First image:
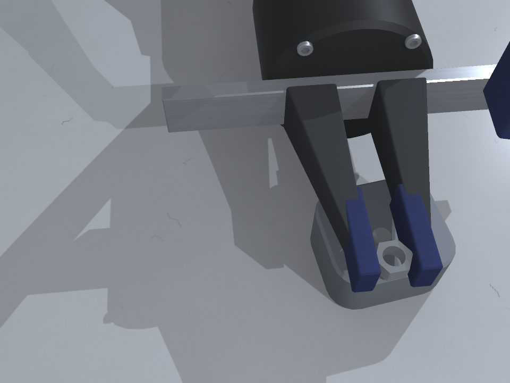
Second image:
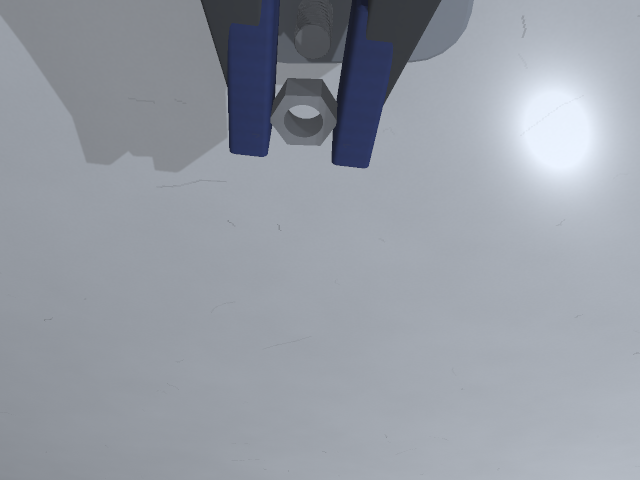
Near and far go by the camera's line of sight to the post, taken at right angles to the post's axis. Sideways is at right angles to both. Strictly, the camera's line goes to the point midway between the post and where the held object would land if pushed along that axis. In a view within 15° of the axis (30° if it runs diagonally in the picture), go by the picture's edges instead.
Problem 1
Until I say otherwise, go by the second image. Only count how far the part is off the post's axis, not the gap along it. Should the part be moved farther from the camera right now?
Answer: No
